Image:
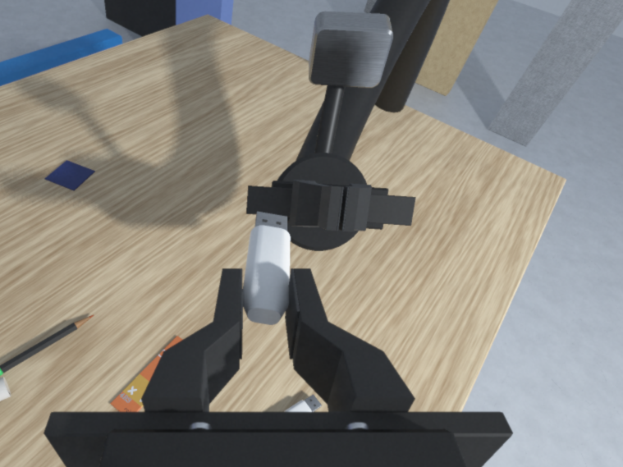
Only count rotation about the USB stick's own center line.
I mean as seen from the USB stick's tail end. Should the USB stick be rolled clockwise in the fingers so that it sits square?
no

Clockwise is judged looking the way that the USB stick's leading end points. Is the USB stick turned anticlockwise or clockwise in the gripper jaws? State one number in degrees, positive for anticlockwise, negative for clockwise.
-8

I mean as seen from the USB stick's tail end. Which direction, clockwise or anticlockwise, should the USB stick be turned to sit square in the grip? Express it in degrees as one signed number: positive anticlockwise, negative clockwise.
8
